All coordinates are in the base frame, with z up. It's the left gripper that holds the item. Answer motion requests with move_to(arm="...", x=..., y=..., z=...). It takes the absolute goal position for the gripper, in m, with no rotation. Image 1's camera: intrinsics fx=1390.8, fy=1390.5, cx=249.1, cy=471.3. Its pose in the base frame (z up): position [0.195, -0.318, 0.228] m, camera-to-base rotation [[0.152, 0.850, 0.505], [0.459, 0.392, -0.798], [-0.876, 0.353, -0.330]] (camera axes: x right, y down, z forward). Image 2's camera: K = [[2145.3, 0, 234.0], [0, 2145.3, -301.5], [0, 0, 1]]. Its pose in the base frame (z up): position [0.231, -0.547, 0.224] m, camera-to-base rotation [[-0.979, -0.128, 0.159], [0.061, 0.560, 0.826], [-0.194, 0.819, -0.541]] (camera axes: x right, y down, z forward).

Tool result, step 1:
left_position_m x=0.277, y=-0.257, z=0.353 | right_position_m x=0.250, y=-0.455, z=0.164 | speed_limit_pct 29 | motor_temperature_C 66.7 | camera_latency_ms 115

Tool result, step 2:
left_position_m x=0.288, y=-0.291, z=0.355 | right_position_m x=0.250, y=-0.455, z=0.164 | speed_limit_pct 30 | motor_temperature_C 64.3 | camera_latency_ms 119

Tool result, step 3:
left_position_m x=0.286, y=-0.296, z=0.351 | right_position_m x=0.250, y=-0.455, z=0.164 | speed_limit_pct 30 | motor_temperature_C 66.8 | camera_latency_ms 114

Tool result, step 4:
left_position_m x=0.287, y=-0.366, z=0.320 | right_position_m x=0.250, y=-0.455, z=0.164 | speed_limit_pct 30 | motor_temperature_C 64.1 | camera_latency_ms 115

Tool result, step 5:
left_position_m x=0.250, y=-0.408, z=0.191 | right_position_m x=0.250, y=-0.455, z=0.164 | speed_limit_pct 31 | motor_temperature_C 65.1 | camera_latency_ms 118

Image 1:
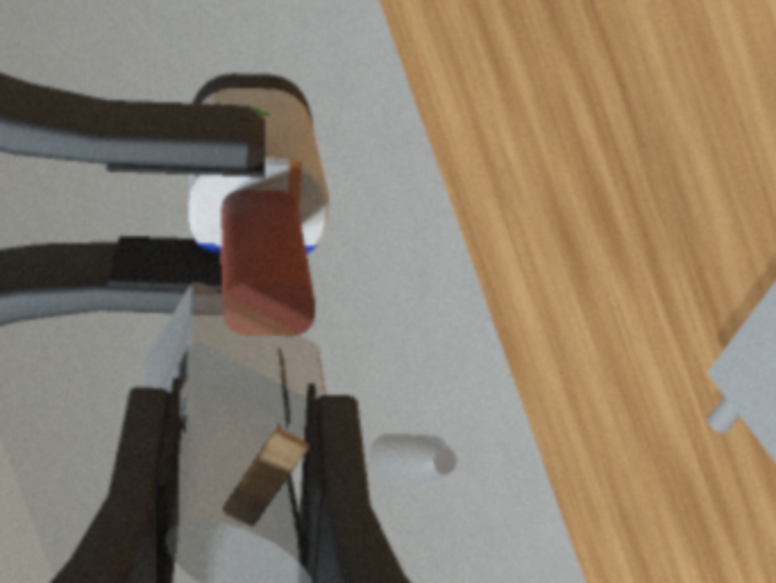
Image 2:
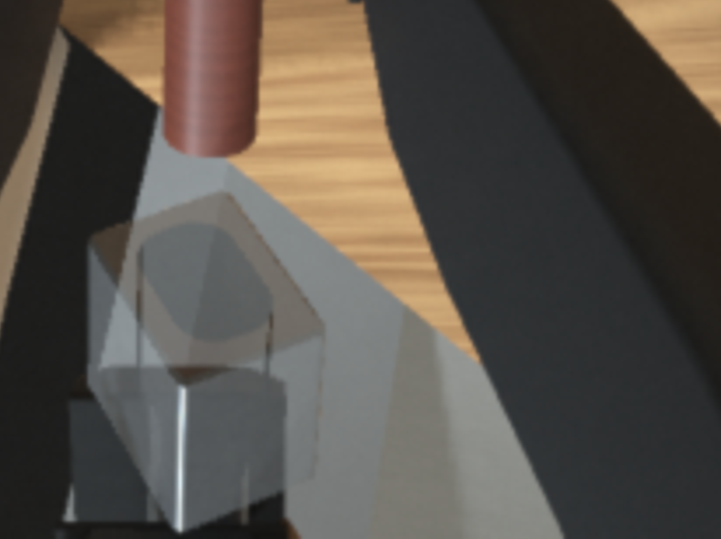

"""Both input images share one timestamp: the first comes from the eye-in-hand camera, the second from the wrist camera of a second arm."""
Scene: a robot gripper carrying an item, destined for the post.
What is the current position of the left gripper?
x=0.250, y=-0.408, z=0.191

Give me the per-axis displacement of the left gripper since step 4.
x=-0.037, y=-0.042, z=-0.129

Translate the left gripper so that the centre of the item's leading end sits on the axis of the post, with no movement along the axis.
move_to(arm="left", x=0.251, y=-0.406, z=0.188)
